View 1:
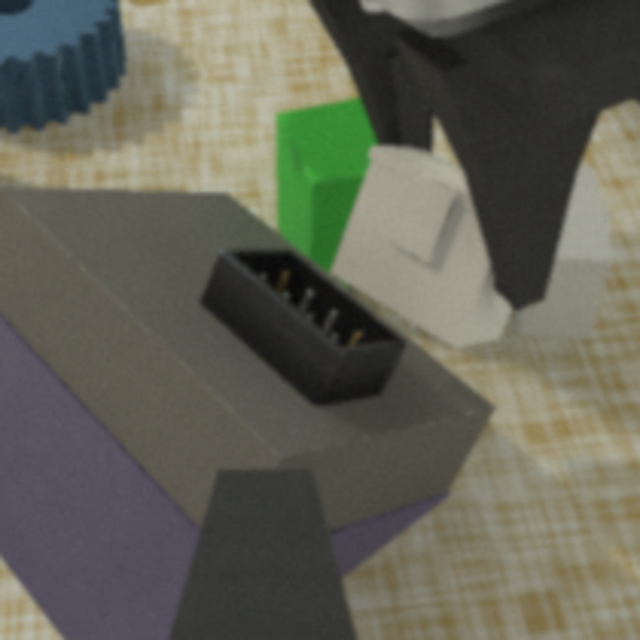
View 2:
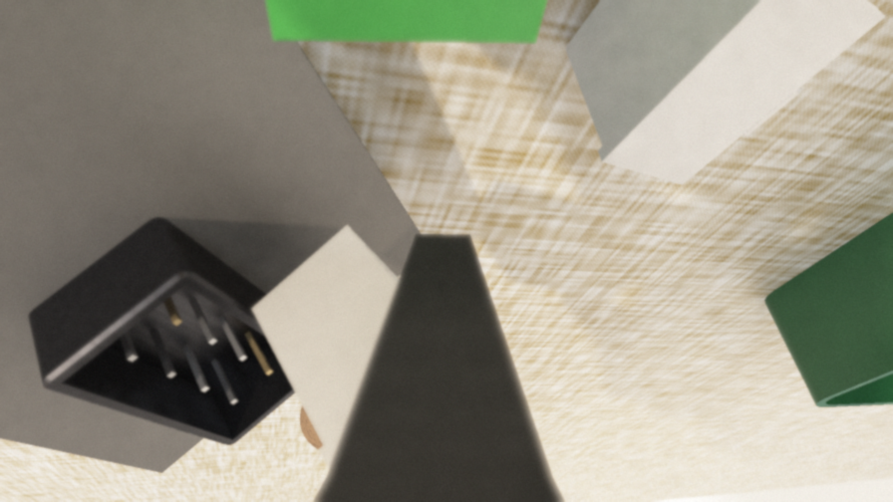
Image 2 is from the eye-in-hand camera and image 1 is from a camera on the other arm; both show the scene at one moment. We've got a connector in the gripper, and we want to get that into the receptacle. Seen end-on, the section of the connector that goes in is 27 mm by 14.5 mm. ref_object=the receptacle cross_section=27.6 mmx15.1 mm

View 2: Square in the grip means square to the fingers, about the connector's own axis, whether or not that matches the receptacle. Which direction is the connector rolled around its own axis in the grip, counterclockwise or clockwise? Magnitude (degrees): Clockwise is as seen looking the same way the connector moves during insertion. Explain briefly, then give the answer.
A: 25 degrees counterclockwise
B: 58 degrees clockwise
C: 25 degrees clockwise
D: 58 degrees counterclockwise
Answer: Across its leading end, its midline runs from (317,351) to (398,278)
Square in the fingers, that would run from (308,338) to (404,292)
So it's rolled about 25° counterclockwise
Final answer: A
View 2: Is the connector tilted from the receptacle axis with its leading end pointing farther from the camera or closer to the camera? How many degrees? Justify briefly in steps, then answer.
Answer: If it were straight, the connector would be seen about 55° from end-on
It's seen about 49° from end-on
Its tail end leans 55 - 49 = 6° closer to the camera, so its leading end points farther from the camera
Final answer: Farther, 6 degrees
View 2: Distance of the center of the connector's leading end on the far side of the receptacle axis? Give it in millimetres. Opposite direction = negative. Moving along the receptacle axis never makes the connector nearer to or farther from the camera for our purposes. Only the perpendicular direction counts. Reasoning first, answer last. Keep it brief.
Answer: View 2: leading end at (358,314), receptacle at (212,374)
View 1: leading end at (413,307), receptacle at (313,295)
Let g be the gap along the axis, d the offset away from view 2's camera, and s the offset to the right in view 2
s ≈ 18.9 mm
In view 2 it looks 1.1 mm out along the axis: 0.8 g + 0.6 d - 0.1 s = 1.1
In view 1 it looks 5.3 mm out along the axis: 0.92 g - 0.29 d + 0.25 s = 5.3
Solving: g = 1.5 mm, d = 2.9 mm
Final answer: 2.9
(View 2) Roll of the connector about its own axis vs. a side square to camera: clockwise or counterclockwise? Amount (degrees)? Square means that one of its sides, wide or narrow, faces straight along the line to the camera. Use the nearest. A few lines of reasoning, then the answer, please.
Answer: Across its leading end, its midline runs from (317,351) to (398,278)
Square to the camera, that would run from (313,347) to (401,283)
So it's rolled about 9° counterclockwise
Final answer: Counterclockwise, 9 degrees
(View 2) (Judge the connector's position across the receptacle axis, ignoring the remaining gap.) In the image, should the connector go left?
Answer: Yes
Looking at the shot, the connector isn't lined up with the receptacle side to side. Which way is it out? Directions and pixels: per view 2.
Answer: Right
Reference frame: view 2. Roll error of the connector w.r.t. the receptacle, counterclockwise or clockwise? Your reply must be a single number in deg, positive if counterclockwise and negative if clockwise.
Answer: 3
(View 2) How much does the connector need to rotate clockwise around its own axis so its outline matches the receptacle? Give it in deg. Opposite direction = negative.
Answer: 3
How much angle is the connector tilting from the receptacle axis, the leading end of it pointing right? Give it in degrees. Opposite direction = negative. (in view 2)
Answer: 1
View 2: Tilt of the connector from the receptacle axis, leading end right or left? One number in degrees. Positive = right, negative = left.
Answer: 1
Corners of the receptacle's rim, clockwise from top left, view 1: (228,252), (289,250), (400,339), (341,347)
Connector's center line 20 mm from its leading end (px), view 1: (456,198)
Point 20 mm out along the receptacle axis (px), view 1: (363,187)
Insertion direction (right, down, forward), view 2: [-0.58, -0.59, 0.56]
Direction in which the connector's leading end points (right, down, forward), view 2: [-0.55, -0.54, 0.64]
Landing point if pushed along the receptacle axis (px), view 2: (352,307)
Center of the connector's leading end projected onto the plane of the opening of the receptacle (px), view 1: (409,314)
